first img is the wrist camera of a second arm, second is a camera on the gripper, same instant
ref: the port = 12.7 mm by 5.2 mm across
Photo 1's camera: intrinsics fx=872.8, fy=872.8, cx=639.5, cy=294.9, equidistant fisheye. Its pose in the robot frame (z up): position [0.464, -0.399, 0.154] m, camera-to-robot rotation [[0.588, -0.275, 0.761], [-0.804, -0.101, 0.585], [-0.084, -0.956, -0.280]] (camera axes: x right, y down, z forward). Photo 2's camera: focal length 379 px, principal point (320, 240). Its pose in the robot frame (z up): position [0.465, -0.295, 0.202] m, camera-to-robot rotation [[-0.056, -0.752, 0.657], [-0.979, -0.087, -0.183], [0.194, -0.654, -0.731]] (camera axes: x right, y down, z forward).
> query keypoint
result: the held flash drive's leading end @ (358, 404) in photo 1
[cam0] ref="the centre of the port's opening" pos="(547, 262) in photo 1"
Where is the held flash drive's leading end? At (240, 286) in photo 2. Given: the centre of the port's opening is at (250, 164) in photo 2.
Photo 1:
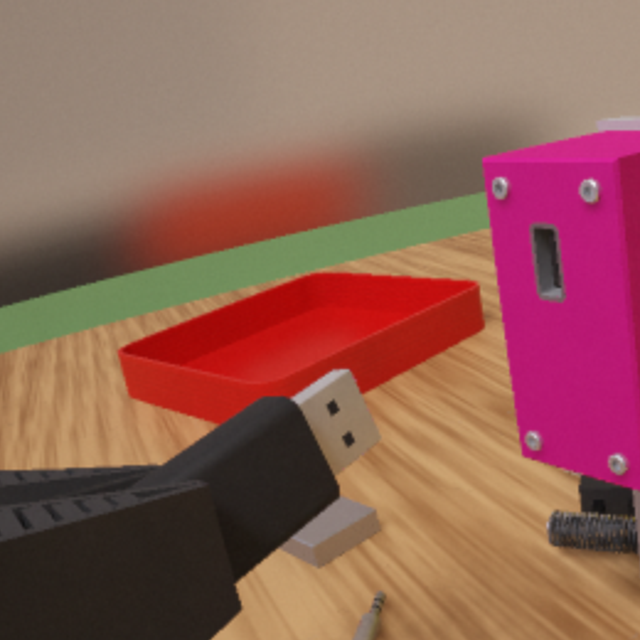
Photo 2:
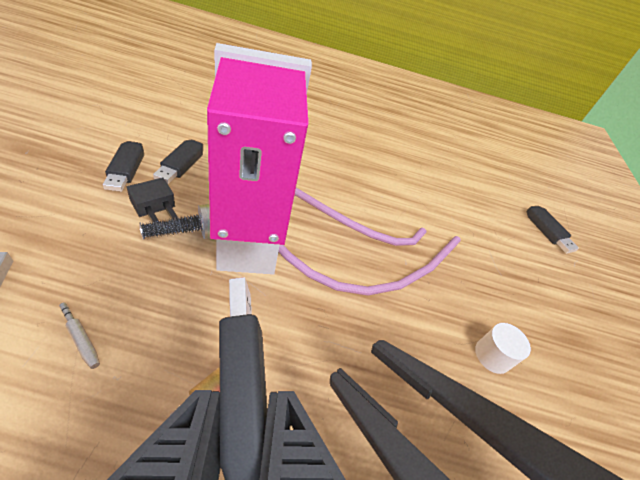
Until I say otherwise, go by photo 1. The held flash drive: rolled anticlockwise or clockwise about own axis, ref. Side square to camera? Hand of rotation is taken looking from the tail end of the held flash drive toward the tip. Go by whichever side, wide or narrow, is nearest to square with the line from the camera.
Clockwise
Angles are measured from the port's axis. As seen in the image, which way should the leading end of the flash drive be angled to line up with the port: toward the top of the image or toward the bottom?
bottom
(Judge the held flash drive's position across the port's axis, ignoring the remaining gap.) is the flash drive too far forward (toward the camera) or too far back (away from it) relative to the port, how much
too far back, 3 mm
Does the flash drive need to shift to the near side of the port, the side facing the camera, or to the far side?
near
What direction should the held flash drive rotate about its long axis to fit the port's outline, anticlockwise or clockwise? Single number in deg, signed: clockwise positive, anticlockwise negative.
11
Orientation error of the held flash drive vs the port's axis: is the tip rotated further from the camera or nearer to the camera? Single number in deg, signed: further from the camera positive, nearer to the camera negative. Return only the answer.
3
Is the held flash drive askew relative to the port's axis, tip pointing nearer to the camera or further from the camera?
Further
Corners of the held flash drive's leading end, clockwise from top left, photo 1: (332, 369), (350, 368), (383, 439), (365, 438)
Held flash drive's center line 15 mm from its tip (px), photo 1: (286, 457)
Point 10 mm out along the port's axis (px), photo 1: (508, 277)
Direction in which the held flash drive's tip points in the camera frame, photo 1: [0.47, -0.42, 0.78]
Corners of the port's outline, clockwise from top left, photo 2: (243, 148), (258, 150), (256, 179), (242, 177)
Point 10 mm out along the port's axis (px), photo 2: (248, 182)
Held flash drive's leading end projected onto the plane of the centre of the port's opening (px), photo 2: (250, 186)
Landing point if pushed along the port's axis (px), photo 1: (556, 316)
